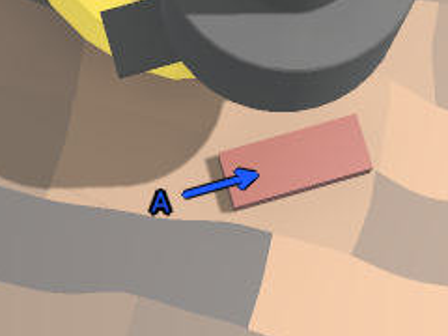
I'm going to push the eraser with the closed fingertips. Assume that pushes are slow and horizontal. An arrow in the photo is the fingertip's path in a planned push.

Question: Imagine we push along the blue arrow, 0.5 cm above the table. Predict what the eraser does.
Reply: It slides along with almost no turn.
